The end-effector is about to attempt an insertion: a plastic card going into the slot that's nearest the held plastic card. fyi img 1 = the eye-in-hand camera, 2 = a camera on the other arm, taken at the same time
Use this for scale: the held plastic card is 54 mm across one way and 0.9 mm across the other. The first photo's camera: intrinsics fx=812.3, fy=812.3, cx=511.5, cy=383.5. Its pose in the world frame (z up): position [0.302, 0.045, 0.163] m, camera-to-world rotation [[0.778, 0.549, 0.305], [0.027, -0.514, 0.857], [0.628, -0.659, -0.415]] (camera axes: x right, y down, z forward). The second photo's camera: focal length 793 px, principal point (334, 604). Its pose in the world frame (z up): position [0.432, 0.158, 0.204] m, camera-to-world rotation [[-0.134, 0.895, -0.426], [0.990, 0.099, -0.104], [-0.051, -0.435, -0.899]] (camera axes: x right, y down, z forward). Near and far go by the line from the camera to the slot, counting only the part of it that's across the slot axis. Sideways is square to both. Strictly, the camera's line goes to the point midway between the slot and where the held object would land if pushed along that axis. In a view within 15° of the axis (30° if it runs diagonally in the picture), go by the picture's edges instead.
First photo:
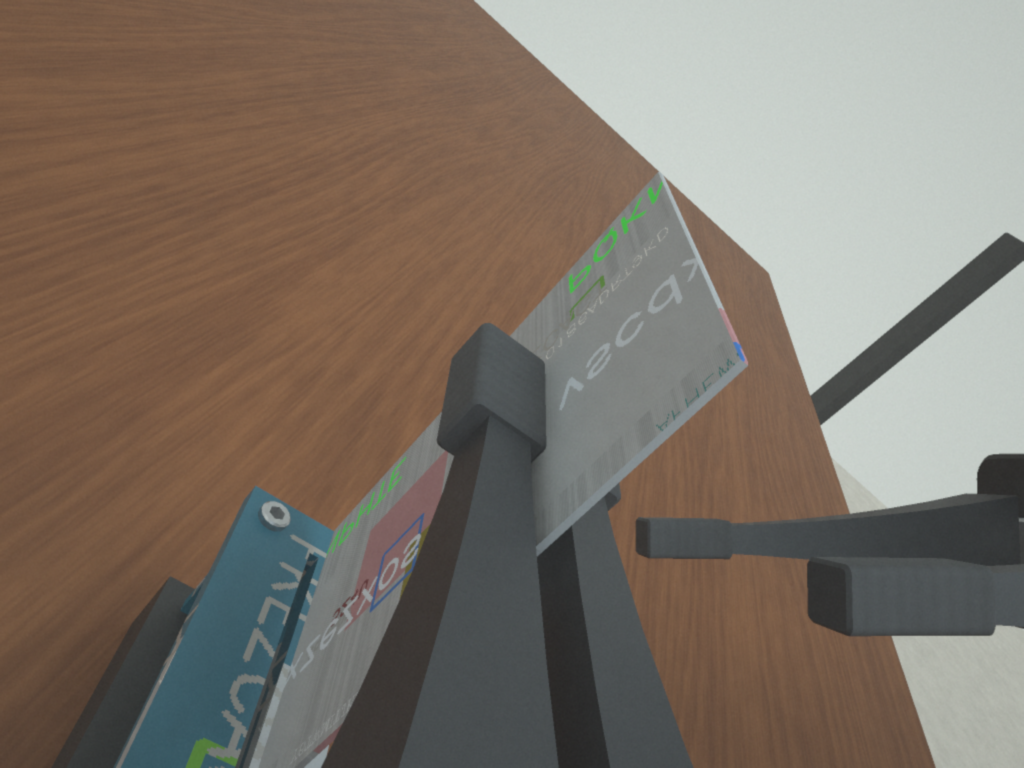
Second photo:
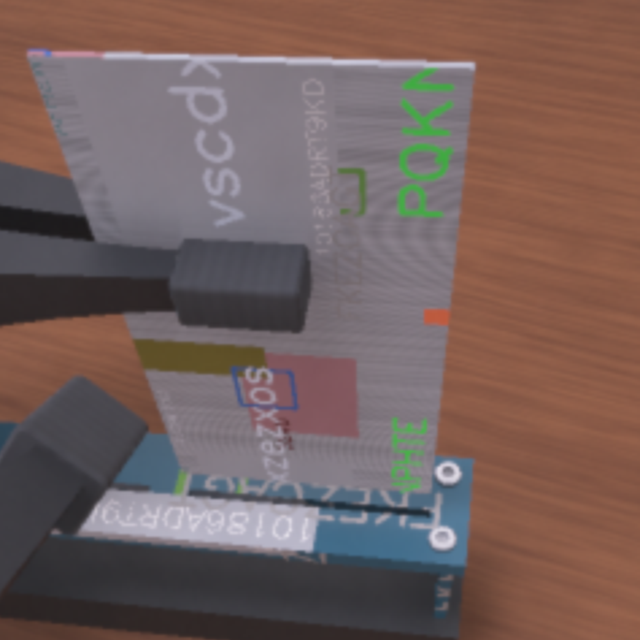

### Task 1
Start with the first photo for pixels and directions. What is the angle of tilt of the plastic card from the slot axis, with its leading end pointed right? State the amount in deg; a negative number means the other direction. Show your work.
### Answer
Leading end at (299, 648)
50 mm back along its center line: (495, 445)
If it were straight, that would be at (497, 447)
The difference has a component of 2.7 px left
At about 7.67 px/mm, that's 2.7 / 7.67 = 0.4 mm
Its rear end leans asin(0.4 / 50) = 0° that way
Answer: 0

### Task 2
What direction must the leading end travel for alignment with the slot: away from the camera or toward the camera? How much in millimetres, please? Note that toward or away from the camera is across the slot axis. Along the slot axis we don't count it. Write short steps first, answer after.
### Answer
The first photo: leading end at (299, 648), slot at (273, 674)
The second photo: leading end at (304, 482), slot at (307, 502)
Let g be the gap along the axis, d the offset away from the first photo's camera, and s the offset to the right in the first photo
s ≈ -0.1 mm
In the first photo it looks 5.2 mm out along the axis: 0.65 g + 0.76 d = 5.2
In the second photo it looks 4.4 mm out along the axis: 0.55 g - 0.51 d - 0.66 s = 4.4
Solving: g = 7.9 mm, d = 0.1 mm
Answer: toward, 0.1 mm

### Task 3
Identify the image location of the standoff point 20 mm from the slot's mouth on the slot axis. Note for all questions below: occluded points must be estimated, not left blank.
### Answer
(341, 606)

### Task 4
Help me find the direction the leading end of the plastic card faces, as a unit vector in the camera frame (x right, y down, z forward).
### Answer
[-0.62, 0.66, 0.42]

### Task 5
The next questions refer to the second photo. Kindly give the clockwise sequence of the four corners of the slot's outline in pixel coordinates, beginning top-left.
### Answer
(190, 488), (429, 509), (428, 517), (188, 496)

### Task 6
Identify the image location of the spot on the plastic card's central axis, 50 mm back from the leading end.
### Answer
(278, 298)

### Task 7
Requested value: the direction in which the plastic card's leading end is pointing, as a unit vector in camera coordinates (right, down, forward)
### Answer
[0.05, 0.44, 0.90]

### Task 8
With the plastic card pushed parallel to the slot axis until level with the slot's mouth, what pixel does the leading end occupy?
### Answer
(307, 502)

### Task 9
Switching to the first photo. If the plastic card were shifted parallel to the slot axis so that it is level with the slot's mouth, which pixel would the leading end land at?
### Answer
(273, 674)

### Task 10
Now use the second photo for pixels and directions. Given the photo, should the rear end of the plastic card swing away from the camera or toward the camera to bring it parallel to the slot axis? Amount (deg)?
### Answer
0°
